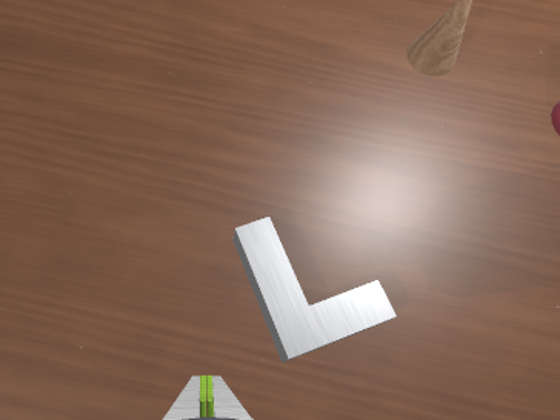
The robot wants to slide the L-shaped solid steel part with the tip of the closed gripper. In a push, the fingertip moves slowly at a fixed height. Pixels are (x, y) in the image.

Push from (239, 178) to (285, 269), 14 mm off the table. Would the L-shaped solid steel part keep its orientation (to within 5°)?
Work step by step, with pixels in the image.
In the image, it goes mostly down.
The center of mass is at (300, 297).
The push's line passes through the center of mass.
Pushing down, through the center of mass, slides it with almost no turn.
Answer: Yes
